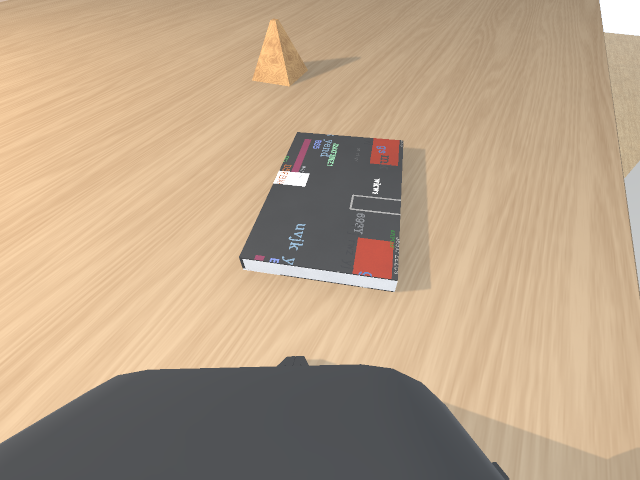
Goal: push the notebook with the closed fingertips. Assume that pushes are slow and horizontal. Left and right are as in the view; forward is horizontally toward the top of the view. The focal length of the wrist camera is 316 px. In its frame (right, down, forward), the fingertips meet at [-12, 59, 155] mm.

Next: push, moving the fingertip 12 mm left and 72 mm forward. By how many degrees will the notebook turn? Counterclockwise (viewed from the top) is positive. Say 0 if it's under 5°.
-7

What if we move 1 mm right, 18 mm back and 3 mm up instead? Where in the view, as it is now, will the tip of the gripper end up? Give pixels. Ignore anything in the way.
[296, 397]
